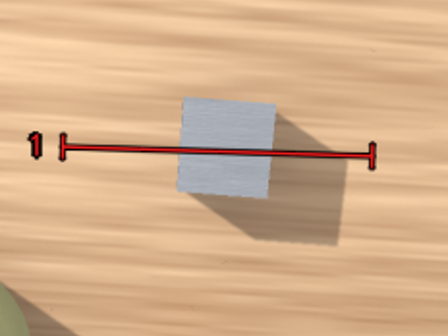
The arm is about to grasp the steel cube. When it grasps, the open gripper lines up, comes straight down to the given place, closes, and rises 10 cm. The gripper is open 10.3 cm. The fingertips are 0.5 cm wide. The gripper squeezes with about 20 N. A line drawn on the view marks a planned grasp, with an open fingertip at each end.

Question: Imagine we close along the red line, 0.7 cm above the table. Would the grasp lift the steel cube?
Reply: Yes
